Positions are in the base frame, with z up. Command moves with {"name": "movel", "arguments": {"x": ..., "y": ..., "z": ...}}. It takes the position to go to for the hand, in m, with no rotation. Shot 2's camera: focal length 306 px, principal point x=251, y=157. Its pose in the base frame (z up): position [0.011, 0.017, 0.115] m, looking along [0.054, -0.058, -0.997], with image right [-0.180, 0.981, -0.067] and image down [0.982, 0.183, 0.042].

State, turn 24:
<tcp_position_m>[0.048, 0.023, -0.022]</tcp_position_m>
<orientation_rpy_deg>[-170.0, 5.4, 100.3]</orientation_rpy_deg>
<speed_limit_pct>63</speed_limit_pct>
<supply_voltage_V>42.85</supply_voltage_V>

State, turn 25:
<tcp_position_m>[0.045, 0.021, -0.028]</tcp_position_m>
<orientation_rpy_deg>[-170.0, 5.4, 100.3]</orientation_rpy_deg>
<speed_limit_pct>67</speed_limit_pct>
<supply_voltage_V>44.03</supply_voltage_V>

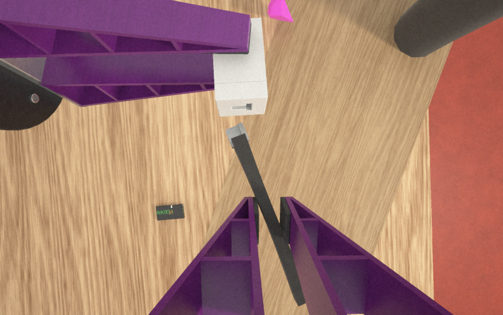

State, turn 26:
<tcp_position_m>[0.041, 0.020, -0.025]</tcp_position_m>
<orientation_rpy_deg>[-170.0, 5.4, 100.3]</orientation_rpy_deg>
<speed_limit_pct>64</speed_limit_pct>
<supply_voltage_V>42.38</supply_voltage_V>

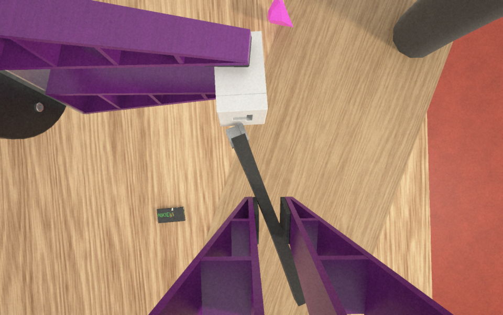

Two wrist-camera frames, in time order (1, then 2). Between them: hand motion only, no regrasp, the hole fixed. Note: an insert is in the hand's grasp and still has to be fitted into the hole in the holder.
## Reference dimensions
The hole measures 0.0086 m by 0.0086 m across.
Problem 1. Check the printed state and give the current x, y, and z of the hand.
[0.041, 0.020, -0.025]
